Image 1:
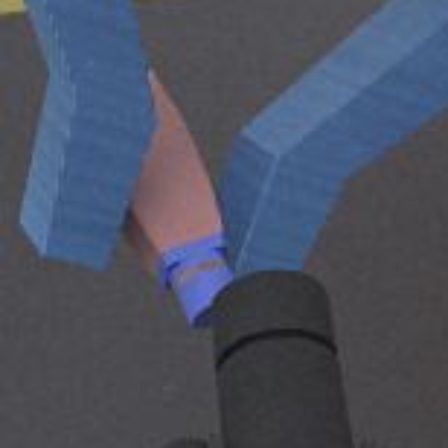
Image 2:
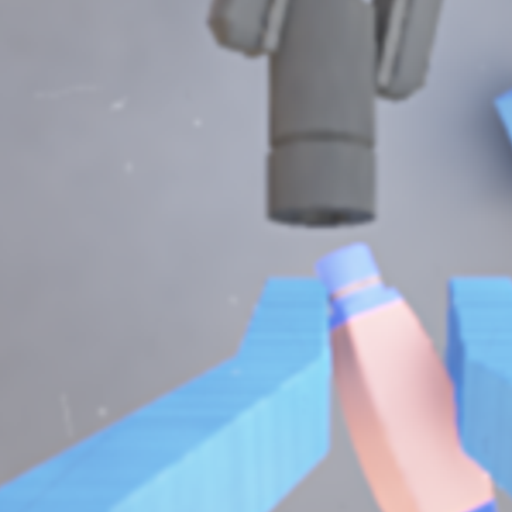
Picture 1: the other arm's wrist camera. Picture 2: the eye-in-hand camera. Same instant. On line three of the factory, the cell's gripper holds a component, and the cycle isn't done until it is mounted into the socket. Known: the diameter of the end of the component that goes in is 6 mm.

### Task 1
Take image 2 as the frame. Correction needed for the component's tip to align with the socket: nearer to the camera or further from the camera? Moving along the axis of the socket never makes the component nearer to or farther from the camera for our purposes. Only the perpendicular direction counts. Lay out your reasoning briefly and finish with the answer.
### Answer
Image 2: tip at [339, 255], socket at [321, 217]
Image 1: tip at [218, 313], socket at [269, 305]
Let g be the gap along the axis, d the offset away from image 2's camera, and s the offset to the right in image 2
s ≈ 2.0 mm
In image 2 it looks 4.2 mm out along the axis: 0.98 g + 0.19 d = 4.2
In image 1 it looks -0.1 mm out along the axis: 0.82 g - 0.48 d + 0.32 s = -0.1
Solving: g = 3.0 mm, d = 6.7 mm
So: Nearer
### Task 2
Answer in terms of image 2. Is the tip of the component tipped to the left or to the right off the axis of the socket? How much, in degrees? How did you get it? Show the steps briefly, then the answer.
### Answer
Tip at [339, 255]
20 mm back along its center line: [409, 429]
If it were straight, that would be at [339, 443]
The difference has a component of 70.0 px to the right
At about 9.38 px/mm, that's 70.0 / 9.38 = 7.5 mm
Its tail end leans asin(7.5 / 20) = 22° that way, so its tip points to the left
So: Left, 22 deg
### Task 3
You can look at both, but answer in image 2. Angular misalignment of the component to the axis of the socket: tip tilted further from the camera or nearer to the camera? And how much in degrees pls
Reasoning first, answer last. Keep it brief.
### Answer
If it were straight, the component would be seen about 81° from end-on
It's seen about 82° from end-on
Its tail end leans 82 - 81 = 1° further from the camera, so its tip points nearer to the camera
So: Nearer, 1 deg
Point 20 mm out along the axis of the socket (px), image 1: [249, 154]
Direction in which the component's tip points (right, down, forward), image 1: [0.43, 0.77, -0.46]
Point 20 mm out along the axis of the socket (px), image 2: [320, 413]
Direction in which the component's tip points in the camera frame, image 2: [-0.37, -0.91, 0.20]
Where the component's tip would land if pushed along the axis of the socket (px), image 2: [339, 229]
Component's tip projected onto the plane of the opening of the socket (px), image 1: [220, 337]
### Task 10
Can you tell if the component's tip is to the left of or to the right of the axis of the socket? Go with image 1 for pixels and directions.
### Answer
Left
